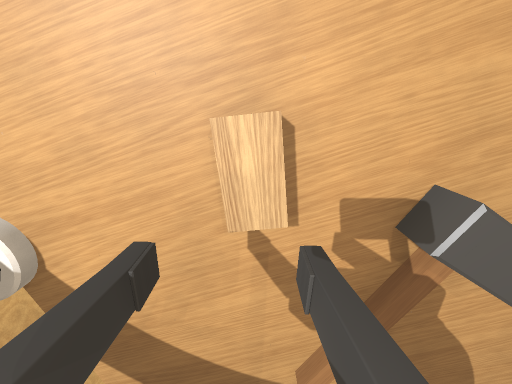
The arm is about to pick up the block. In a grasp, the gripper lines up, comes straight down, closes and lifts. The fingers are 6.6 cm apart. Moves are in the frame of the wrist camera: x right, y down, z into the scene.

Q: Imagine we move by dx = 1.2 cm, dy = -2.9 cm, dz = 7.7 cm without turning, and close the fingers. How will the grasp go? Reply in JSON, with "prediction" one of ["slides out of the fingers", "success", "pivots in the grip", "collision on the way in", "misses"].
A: {"prediction": "success"}

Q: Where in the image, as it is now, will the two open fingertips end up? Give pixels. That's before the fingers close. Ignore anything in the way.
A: [214, 195] and [294, 198]

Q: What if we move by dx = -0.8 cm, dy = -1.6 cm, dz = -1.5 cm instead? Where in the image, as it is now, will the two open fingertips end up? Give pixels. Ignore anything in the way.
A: [122, 232] and [285, 236]

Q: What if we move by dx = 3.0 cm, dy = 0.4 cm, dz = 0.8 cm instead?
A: [224, 262] and [353, 265]

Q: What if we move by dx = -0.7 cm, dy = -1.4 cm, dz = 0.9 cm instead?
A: [151, 226] and [280, 229]

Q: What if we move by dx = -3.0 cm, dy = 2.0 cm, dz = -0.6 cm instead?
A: [84, 309] and [233, 311]

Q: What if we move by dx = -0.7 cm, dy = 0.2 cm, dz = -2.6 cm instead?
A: [106, 286] and [291, 289]

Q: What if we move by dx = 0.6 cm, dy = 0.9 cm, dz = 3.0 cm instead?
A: [190, 259] and [298, 261]

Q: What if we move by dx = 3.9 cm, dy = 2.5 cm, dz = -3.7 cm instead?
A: [232, 378] and [444, 381]
